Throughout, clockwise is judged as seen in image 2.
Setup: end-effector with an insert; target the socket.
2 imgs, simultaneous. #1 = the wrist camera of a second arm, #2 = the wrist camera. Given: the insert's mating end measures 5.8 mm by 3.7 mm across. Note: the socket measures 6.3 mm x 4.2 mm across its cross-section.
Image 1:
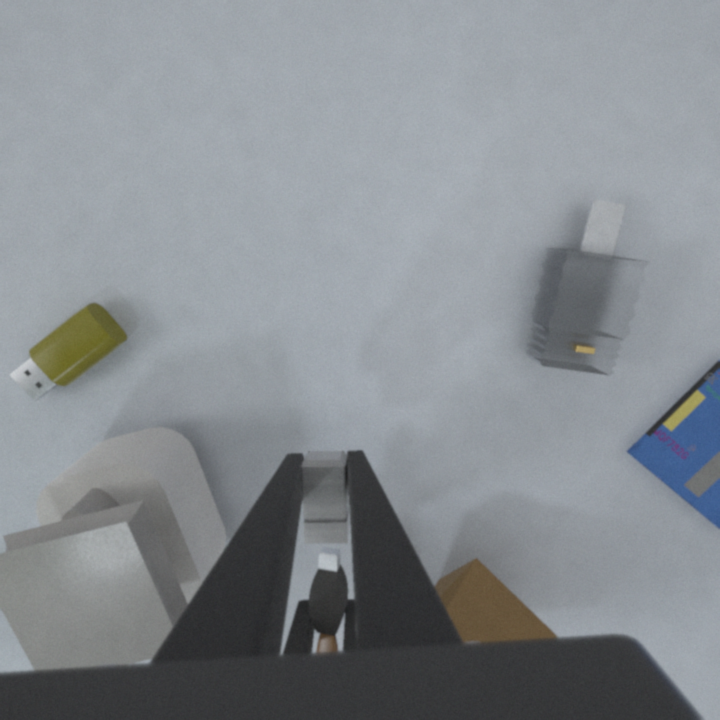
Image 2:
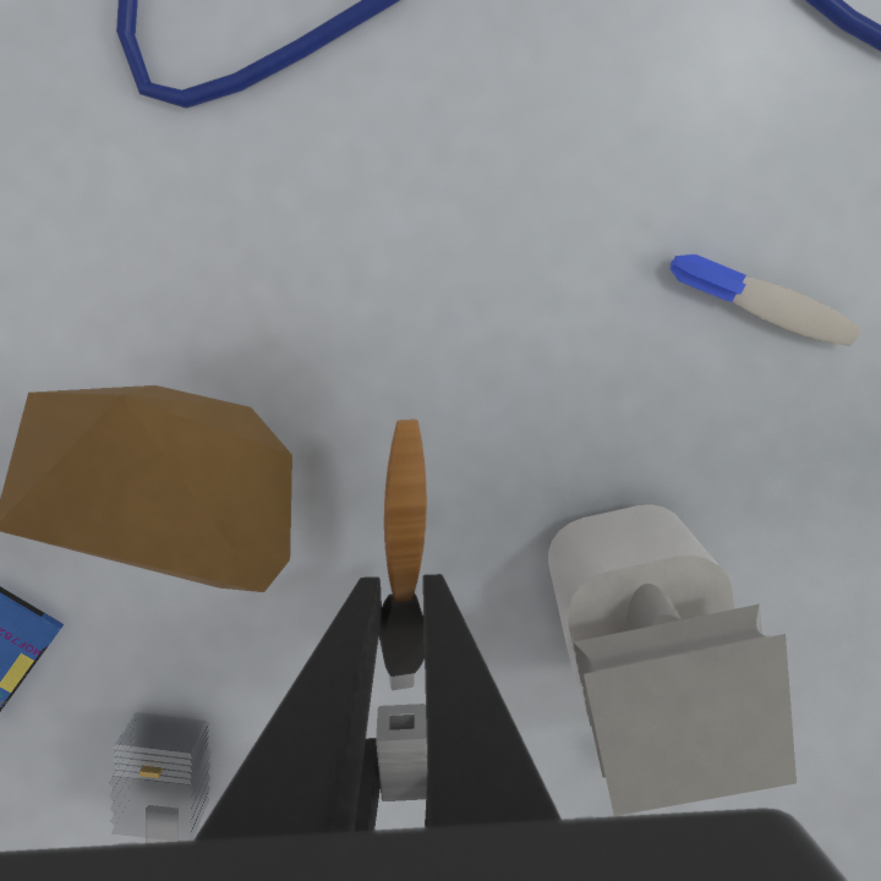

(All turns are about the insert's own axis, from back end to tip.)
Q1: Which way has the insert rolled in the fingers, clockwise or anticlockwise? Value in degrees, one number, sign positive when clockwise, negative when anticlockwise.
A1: -11
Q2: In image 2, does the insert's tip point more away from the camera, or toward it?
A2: away
